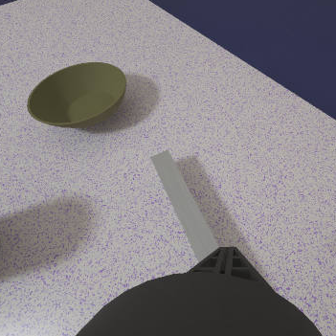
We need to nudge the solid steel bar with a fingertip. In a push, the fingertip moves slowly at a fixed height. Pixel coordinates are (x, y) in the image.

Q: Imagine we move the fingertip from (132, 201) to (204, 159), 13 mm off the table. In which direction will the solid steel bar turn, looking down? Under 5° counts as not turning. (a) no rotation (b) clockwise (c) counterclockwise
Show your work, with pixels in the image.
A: In the image, it goes mostly right.
The center of mass is at (193, 221).
The push's line passes above the center of mass.
Pushing right, above the center of mass, turns it clockwise.
Answer: b
